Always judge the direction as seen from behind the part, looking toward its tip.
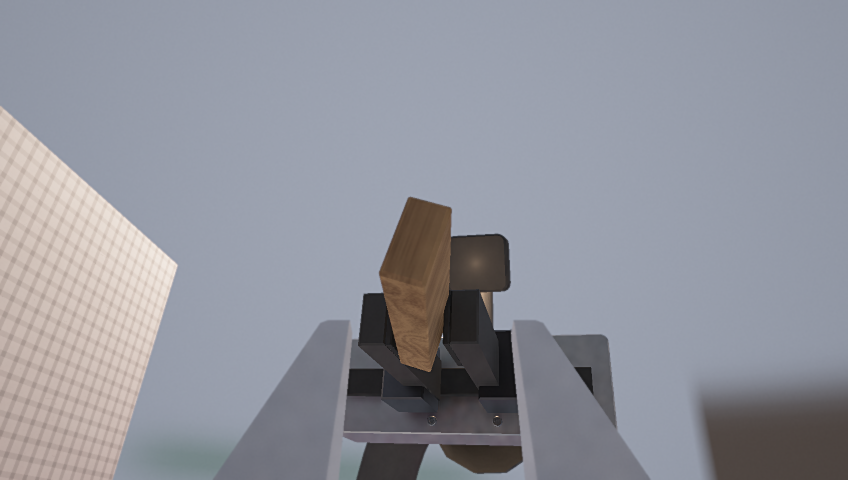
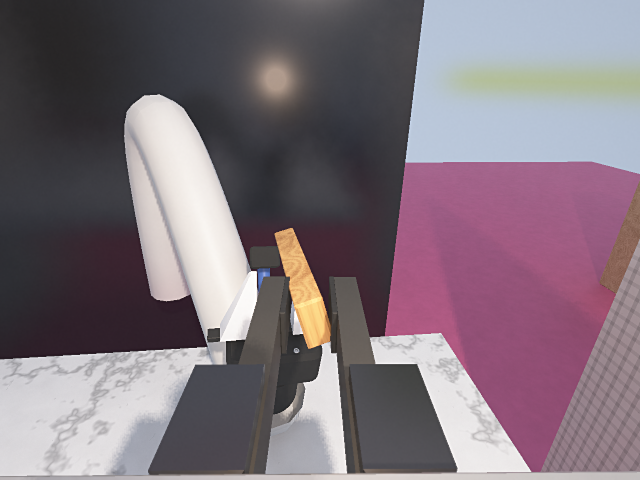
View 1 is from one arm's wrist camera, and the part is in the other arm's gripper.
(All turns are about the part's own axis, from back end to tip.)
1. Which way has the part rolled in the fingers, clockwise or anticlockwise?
Anticlockwise
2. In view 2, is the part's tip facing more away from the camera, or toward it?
Away
